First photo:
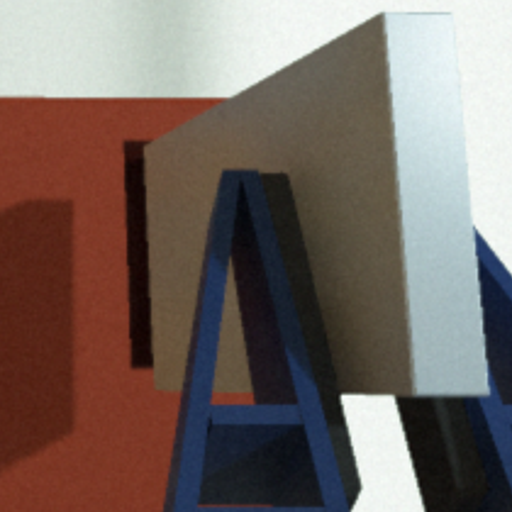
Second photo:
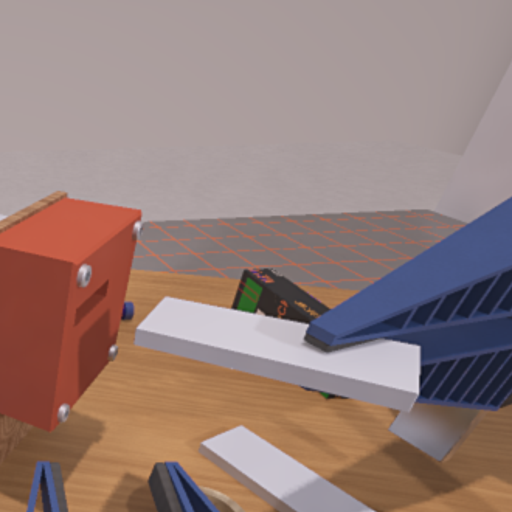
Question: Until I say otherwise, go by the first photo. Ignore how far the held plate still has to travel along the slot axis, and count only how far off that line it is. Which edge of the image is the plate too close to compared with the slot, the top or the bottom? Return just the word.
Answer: bottom
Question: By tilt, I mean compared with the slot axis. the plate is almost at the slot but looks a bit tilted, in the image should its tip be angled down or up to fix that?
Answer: its tip should be angled up.
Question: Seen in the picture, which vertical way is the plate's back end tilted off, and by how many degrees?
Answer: Up, 2°
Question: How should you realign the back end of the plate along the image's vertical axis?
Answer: Tilt it down
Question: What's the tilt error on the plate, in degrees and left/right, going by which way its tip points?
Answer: 3° left
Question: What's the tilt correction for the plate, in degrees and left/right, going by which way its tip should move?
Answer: 3° right
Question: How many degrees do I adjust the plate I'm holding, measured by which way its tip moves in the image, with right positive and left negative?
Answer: 3°
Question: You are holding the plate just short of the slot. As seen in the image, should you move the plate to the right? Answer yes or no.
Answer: Yes
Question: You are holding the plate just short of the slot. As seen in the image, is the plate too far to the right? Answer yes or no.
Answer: No
